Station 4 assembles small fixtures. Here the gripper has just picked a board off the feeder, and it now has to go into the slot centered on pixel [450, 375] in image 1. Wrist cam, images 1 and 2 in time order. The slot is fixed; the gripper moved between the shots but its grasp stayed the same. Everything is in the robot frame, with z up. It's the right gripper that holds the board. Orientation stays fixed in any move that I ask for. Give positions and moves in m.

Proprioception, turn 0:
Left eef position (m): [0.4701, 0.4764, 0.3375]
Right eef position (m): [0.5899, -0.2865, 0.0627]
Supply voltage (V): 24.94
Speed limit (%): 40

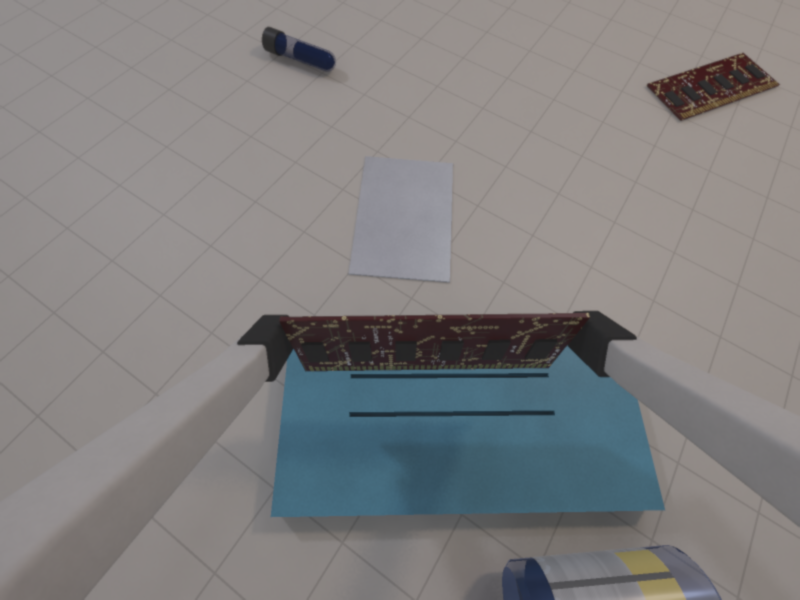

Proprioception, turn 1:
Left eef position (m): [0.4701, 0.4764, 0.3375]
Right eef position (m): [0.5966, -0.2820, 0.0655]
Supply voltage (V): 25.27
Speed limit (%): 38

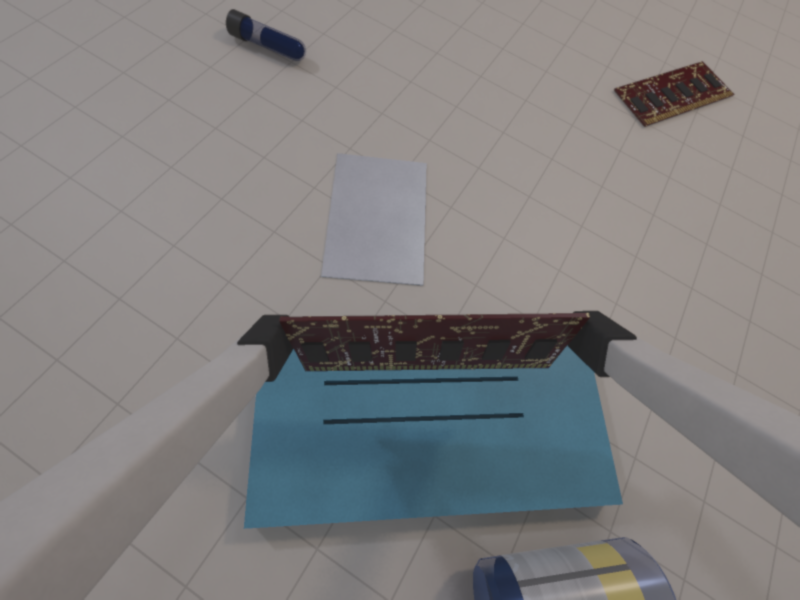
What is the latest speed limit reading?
38%
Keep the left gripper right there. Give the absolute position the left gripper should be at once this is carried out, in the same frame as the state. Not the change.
[0.4701, 0.4764, 0.3375]
